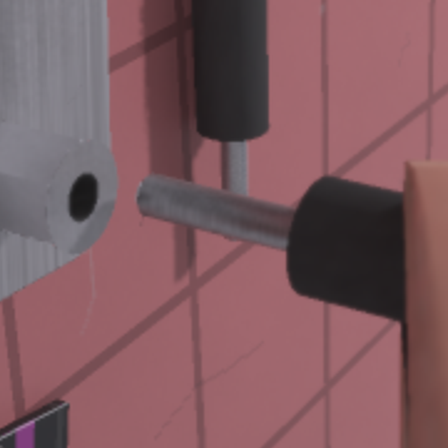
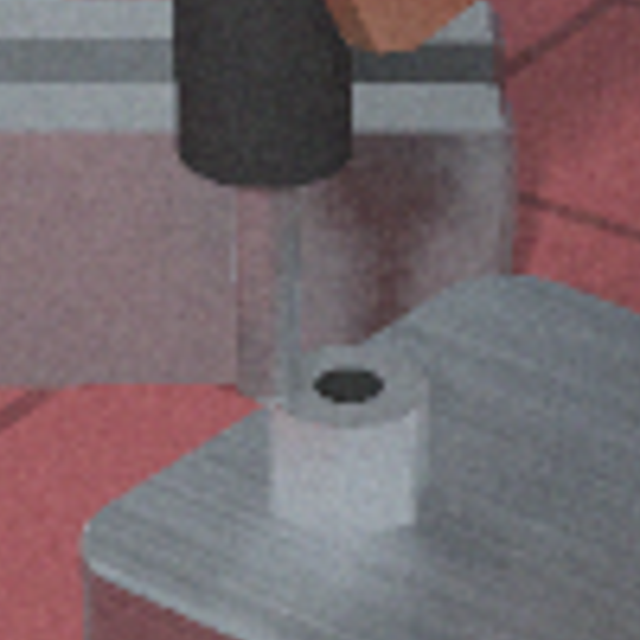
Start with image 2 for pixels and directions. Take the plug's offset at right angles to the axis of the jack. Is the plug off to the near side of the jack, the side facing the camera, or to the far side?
near
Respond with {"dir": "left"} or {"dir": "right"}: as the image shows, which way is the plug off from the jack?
{"dir": "left"}
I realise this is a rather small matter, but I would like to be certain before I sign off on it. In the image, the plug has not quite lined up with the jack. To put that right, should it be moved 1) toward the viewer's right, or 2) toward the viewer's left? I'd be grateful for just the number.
1
